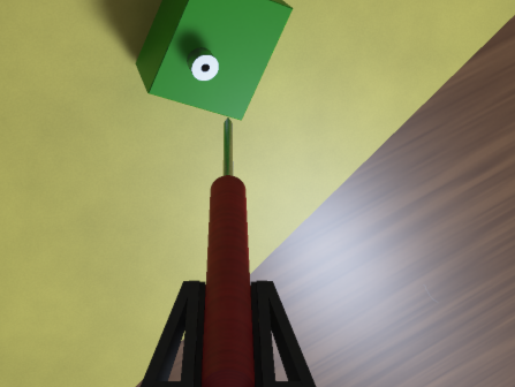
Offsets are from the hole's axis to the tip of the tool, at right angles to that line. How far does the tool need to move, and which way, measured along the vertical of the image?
6.3 mm toward the top
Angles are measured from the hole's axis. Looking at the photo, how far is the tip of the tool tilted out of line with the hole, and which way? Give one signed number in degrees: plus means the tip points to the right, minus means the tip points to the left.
17°
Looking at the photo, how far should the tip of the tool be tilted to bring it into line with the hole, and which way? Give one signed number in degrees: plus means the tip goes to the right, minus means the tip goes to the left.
-17°
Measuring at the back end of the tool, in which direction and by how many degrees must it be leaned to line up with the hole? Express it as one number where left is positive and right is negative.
-17°
